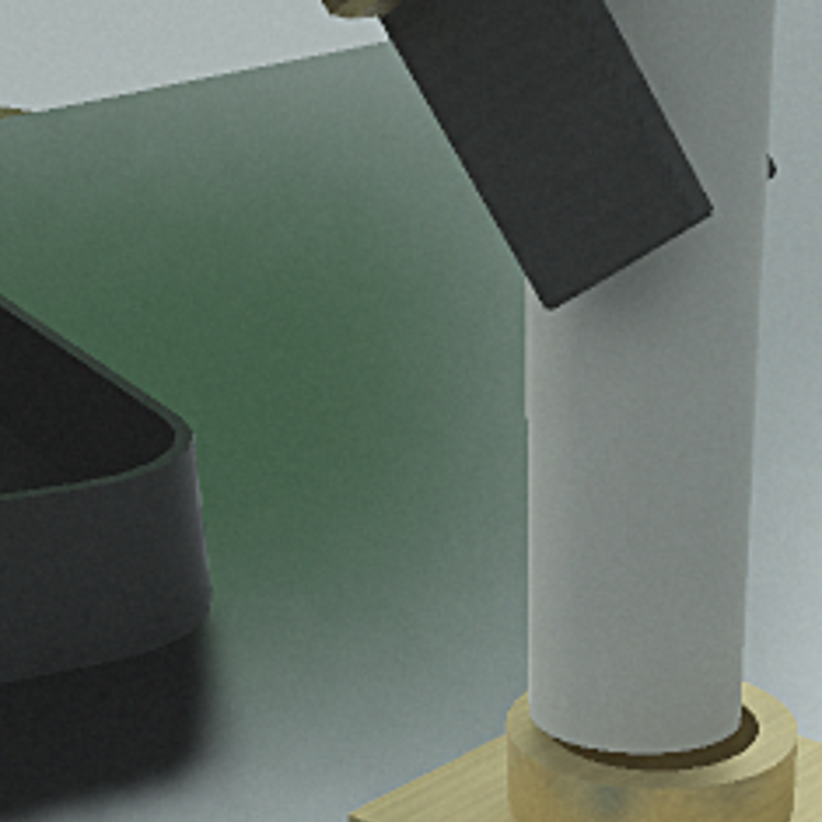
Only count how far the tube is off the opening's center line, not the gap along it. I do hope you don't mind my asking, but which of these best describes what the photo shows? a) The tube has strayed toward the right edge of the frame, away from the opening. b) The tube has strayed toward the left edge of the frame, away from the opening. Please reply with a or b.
b

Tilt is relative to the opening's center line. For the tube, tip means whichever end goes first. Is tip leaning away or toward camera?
toward

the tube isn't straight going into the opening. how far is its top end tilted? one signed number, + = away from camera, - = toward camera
+4°

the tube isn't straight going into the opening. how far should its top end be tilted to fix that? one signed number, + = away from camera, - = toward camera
-4°
